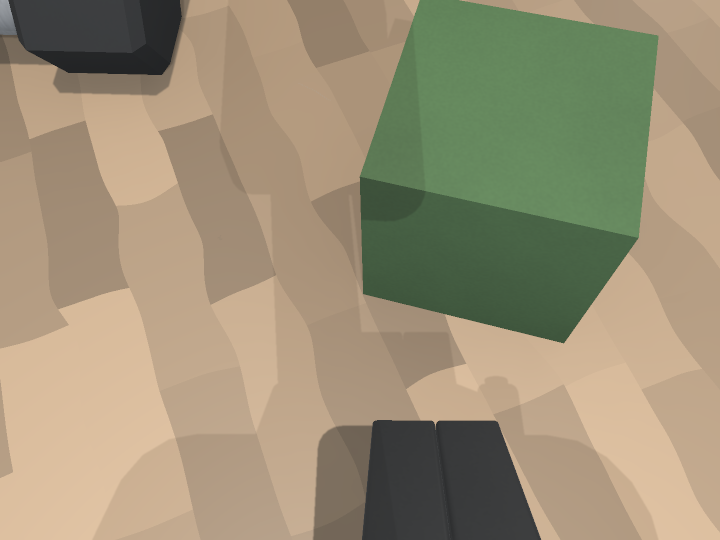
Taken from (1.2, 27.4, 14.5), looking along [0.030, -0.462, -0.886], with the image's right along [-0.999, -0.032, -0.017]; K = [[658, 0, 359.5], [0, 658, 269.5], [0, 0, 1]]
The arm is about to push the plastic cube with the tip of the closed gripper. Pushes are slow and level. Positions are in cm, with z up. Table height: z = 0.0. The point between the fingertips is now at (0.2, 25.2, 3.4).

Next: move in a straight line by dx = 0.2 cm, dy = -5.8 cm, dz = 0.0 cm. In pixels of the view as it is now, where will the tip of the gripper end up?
(417, 173)

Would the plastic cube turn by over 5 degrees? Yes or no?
Yes
